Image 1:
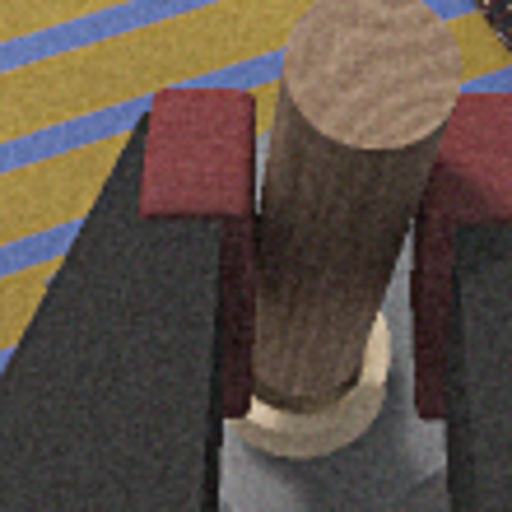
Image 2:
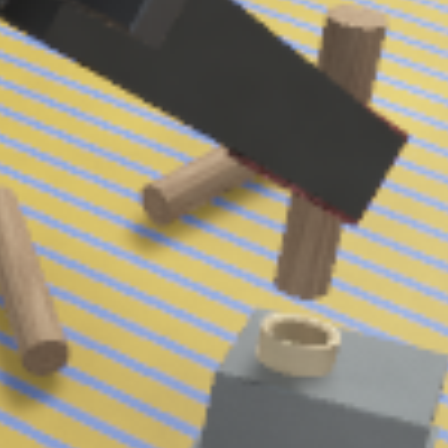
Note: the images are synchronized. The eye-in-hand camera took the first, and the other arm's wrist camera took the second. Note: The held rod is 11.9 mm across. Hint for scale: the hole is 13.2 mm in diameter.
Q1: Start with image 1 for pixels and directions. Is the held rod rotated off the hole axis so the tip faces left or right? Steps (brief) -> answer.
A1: Tip at (302, 332)
50 mm back along its center line: (358, 120)
If it were straight, that would be at (304, 57)
The difference has a component of 54.2 px right
At about 14.11 px/mm, that's 54.2 / 14.11 = 3.8 mm
Its rear end leans asin(3.8 / 50) = 4° that way, so its tip points left
=> left

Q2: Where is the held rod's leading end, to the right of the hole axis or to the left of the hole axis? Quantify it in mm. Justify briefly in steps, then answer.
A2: Tip at (302, 332), hole at (299, 346)
Gap along the axis ≈ 11.3 mm
Pushed straight in, it lands at (301, 379)
Its miss has a component of 3.0 px right
Scale that way ≈ 10.3 px/mm
Offset = 3.0 / 10.3 = 0.3 mm
=> right, 0.3 mm

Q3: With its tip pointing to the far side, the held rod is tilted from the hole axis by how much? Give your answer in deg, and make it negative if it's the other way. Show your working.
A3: Tip at (302, 332)
50 mm back along its center line: (358, 120)
If it were straight, that would be at (304, 57)
The difference has a component of 60.0 px to the near side
At about 12.27 px/mm, that's 60.0 / 12.27 = 4.9 mm
Its rear end leans asin(4.9 / 50) = 6° that way, so its tip points to the far side
=> +6

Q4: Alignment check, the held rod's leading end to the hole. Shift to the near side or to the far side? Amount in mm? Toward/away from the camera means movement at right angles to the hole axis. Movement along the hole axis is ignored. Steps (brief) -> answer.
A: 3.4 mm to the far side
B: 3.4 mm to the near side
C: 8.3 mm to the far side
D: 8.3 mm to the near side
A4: Image 1: tip at (302, 332), hole at (299, 346)
Image 2: tip at (301, 285), hole at (301, 330)
Let g be the gap along the axis, d the offset away from image 1's camera, and s the offset to the right in image 1
s ≈ 0.3 mm
In image 1 it looks 1.3 mm out along the axis: 0.39 g + 0.92 d = 1.3
In image 2 it looks 9.4 mm out along the axis: 0.92 g + 0.28 d - 0.27 s = 9.4
Solving: g = 11.3 mm, d = -3.4 mm
=> A
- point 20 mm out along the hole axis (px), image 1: (299, 260)
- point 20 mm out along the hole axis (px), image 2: (320, 245)
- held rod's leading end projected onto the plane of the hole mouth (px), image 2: (290, 333)

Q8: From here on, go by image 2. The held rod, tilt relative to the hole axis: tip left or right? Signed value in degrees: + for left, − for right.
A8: -1

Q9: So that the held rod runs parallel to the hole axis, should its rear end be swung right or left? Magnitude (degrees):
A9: right, 1°

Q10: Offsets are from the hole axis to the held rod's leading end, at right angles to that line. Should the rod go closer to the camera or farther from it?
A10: Farther

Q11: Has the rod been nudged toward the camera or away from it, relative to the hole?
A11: Toward it
